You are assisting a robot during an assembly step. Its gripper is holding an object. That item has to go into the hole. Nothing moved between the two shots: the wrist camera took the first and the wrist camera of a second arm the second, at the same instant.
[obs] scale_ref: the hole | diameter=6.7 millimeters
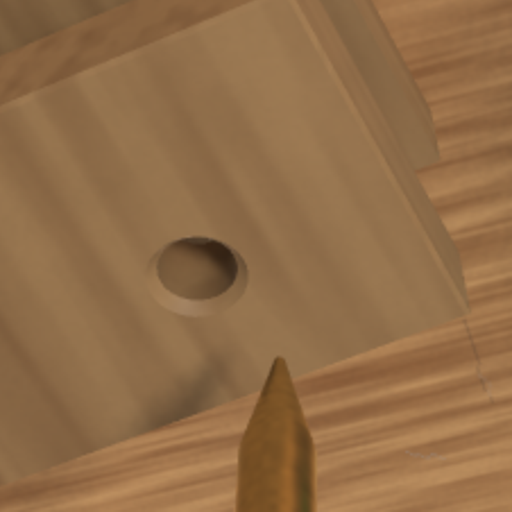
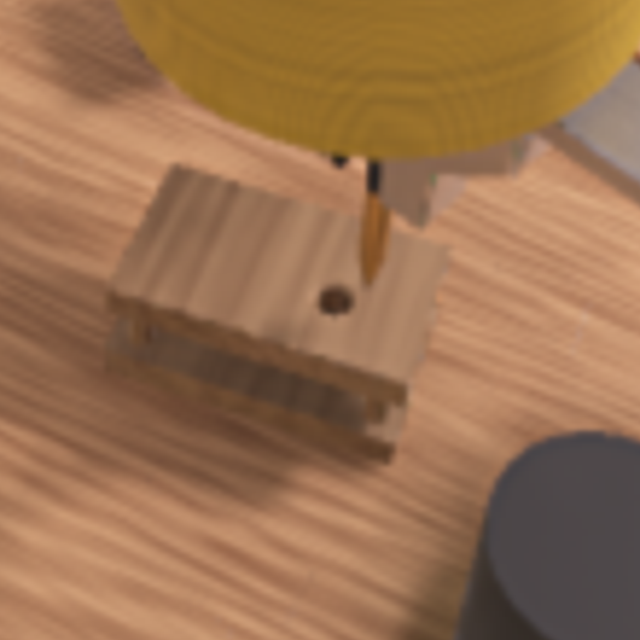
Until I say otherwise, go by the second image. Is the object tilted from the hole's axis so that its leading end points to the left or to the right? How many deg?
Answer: right, 2 deg

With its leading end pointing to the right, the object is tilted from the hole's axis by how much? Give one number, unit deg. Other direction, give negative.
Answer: 2

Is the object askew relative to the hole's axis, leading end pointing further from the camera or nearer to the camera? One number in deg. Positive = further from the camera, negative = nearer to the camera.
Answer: -3

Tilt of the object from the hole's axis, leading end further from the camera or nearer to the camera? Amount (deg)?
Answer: nearer, 3 deg

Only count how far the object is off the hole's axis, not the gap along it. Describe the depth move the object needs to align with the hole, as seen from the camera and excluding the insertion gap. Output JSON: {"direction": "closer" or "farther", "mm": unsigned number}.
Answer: {"direction": "farther", "mm": 3.0}
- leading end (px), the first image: x=279, y=361
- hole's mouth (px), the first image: x=197, y=277
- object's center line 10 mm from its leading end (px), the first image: x=276, y=473
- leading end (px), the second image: x=367, y=286
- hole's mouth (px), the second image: x=333, y=298
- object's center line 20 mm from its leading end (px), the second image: x=378, y=210
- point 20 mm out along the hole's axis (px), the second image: x=345, y=230
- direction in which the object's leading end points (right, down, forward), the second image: [-0.06, 0.79, 0.61]
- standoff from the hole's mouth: 9.2 mm
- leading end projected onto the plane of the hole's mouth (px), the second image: x=361, y=317
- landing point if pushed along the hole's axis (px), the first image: x=275, y=270

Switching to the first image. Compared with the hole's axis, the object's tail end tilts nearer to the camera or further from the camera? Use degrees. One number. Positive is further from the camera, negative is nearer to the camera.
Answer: -2
